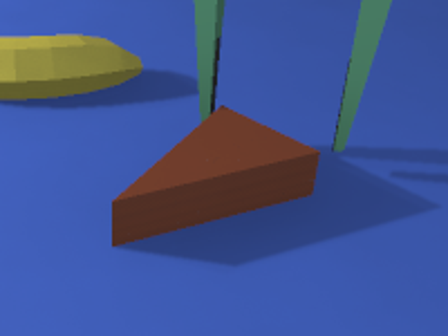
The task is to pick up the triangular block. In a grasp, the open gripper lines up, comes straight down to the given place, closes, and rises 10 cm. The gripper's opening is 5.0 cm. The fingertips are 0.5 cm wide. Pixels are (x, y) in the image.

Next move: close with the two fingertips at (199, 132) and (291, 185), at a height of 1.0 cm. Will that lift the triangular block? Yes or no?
Yes
